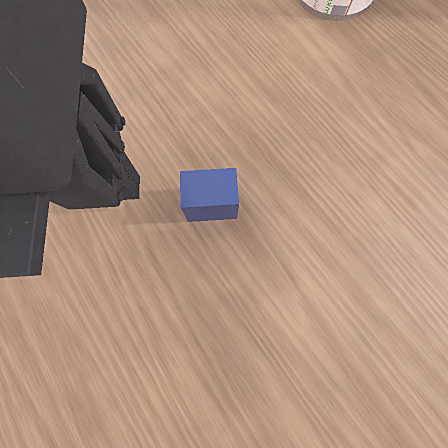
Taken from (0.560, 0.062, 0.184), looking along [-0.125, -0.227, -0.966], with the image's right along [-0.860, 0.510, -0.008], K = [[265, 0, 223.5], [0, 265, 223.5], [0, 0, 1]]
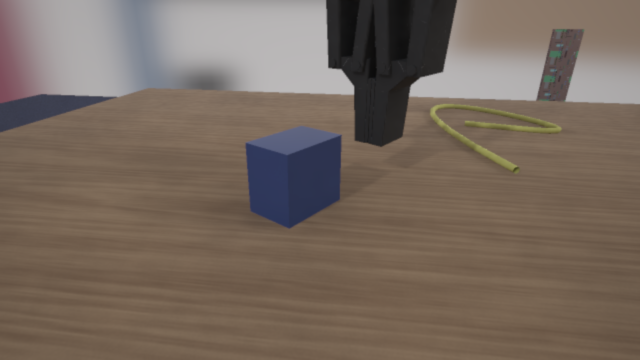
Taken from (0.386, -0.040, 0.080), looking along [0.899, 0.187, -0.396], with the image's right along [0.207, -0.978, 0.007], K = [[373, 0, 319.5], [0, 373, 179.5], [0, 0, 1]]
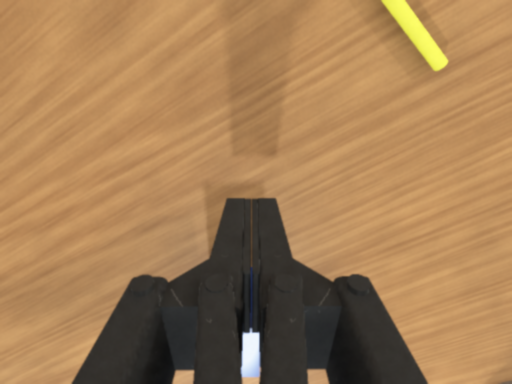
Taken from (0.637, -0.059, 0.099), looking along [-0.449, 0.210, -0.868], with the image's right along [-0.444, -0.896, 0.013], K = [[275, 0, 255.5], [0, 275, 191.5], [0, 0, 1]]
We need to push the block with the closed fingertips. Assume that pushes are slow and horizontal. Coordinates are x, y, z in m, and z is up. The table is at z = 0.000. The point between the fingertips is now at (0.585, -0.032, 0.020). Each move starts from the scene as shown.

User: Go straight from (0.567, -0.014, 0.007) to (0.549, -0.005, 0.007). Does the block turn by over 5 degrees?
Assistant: No.

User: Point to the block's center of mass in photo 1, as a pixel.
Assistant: (210, 196)

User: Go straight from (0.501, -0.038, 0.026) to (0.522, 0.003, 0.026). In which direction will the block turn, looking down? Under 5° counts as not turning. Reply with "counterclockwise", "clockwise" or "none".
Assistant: clockwise

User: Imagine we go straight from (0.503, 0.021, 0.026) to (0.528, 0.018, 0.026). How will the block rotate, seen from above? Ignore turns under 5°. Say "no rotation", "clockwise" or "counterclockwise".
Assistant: clockwise
